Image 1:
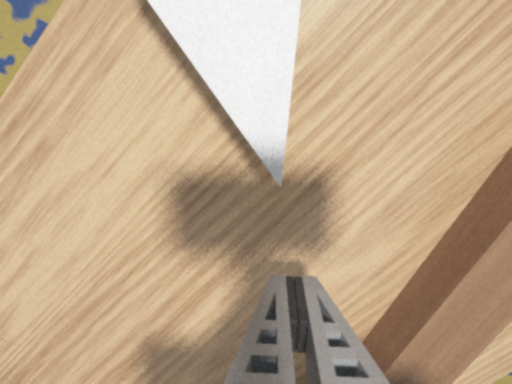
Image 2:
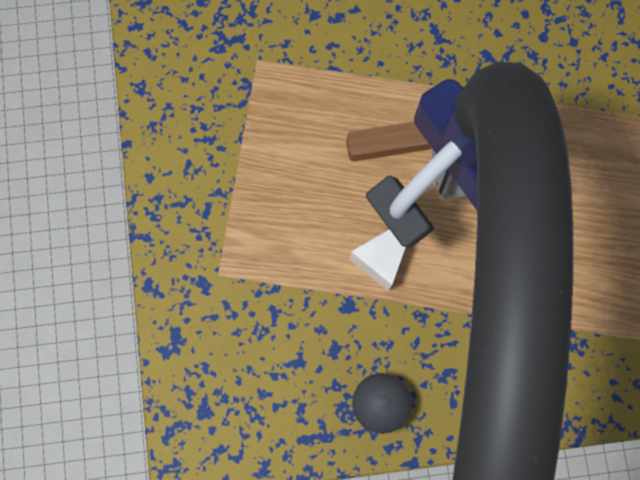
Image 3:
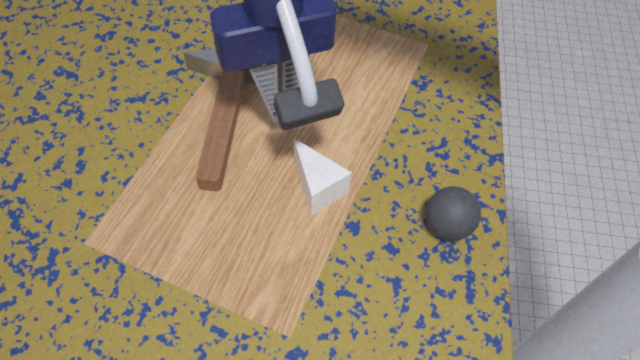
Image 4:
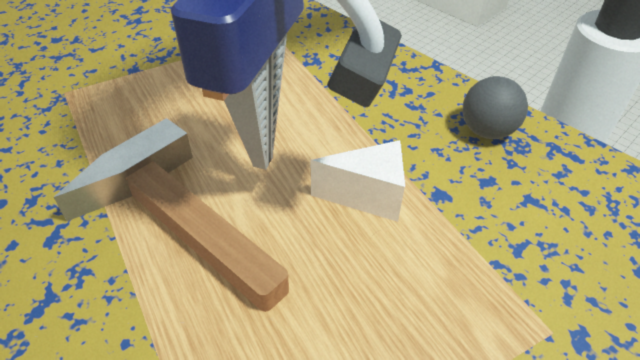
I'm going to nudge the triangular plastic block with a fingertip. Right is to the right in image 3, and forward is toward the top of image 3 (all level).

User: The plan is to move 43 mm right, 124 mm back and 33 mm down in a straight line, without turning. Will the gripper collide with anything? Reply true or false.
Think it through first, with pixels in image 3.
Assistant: Path of the gripper's tip: (279, 118) to (316, 232)
Height above the table: 32 mm to -1 mm
After 33 mm, a finger hits the triangular plastic block at (294, 138).
Answer: true
